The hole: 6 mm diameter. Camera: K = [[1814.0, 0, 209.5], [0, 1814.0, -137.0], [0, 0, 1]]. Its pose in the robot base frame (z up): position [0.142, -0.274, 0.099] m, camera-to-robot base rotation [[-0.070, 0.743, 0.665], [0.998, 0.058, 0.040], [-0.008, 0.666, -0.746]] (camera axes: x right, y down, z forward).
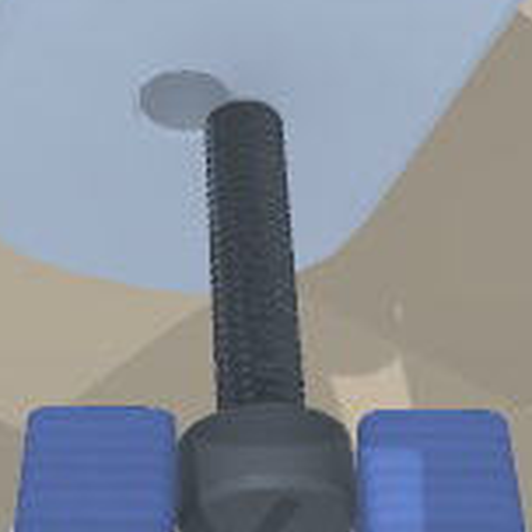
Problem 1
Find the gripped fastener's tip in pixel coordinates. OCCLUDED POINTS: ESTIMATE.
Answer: [243, 122]
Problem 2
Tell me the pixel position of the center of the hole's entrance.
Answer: [185, 106]
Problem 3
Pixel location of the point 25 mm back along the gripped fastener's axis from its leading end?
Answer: [266, 493]
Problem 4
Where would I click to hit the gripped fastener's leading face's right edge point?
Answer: [281, 121]
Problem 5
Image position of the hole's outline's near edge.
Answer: [184, 75]
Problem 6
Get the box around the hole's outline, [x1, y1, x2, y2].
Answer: [138, 75, 231, 136]
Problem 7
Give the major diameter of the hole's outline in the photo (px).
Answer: 93 px
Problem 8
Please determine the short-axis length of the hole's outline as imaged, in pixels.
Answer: 61 px
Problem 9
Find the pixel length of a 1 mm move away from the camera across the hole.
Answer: 10.2
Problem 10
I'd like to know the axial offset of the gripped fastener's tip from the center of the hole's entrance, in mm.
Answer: 2 mm
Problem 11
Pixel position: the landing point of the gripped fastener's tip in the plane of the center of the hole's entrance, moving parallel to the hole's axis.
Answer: [243, 94]
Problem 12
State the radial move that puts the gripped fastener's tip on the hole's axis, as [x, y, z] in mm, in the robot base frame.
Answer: [1.4, -3.6, 0.0]
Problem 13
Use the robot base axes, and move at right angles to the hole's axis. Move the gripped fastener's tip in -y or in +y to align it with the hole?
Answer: -y
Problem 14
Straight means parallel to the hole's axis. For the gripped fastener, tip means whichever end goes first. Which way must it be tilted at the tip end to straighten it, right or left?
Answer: right
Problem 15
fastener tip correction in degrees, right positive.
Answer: 2
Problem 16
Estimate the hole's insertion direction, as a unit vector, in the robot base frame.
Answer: [0.00, 0.00, -1.00]
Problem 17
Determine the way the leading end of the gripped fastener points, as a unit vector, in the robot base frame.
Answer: [-0.01, -0.04, -1.00]
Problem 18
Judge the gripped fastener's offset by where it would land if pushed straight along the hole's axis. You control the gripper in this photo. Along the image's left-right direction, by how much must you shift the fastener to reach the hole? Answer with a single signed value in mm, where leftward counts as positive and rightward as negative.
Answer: +4 mm
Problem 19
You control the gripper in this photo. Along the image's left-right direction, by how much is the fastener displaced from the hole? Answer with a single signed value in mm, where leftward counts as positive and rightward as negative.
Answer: -4 mm
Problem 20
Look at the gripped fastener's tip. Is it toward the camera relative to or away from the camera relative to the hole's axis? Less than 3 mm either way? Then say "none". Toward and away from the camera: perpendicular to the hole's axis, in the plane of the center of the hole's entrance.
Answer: none
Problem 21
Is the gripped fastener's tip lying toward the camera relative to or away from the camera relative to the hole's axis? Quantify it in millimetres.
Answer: toward, 1 mm
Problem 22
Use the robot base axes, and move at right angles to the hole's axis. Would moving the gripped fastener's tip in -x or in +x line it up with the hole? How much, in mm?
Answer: +x, 1 mm
